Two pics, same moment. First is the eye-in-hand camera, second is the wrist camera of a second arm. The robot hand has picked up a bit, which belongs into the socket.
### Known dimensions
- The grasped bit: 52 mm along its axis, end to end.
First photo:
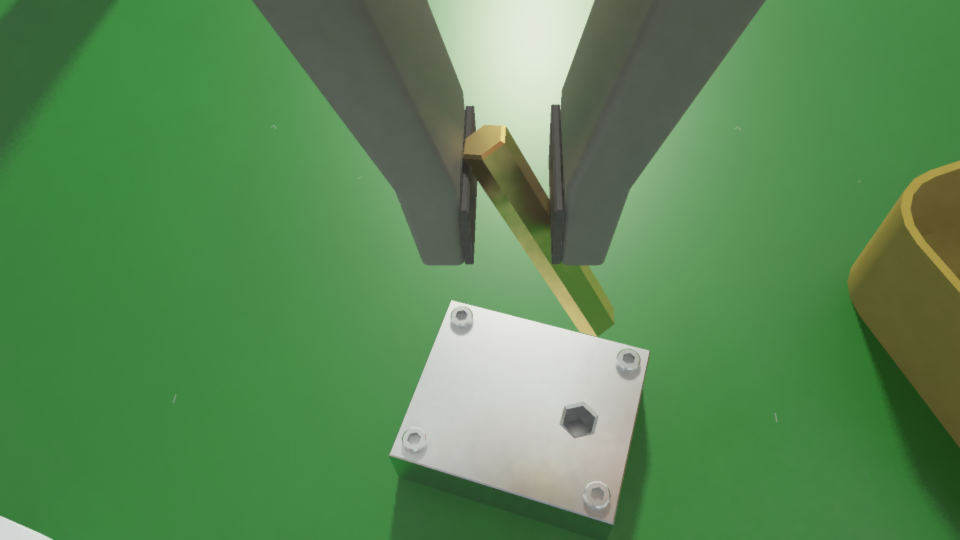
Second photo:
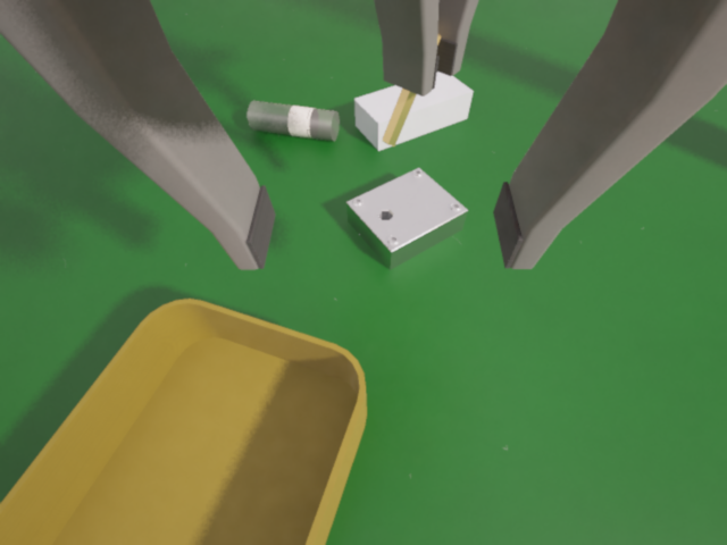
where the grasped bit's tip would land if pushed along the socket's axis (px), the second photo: (385, 214)
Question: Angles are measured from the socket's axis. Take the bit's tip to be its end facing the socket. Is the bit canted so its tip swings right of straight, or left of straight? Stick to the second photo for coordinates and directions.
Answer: Left
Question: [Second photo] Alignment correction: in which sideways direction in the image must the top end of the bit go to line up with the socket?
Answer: Left
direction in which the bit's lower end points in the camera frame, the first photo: [0.46, 0.59, 0.66]
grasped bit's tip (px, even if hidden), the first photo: (597, 321)
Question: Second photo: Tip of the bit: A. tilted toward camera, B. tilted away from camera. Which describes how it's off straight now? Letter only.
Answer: A
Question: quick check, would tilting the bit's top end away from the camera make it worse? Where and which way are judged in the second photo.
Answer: yes
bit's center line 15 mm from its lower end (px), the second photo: (400, 114)
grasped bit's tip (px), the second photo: (388, 142)
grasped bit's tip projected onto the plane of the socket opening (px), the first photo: (579, 419)
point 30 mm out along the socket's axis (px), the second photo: (387, 177)
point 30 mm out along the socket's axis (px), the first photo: (587, 370)
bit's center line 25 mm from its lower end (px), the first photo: (549, 245)
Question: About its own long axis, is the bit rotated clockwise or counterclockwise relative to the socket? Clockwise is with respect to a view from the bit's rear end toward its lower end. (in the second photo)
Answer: counterclockwise
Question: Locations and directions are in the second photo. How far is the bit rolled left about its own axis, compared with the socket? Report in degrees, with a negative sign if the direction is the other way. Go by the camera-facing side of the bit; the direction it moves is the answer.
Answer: -16
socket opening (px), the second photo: (385, 214)
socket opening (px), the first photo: (579, 419)
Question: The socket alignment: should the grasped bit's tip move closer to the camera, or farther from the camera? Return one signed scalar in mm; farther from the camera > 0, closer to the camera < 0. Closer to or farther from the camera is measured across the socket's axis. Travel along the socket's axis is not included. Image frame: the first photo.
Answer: 0
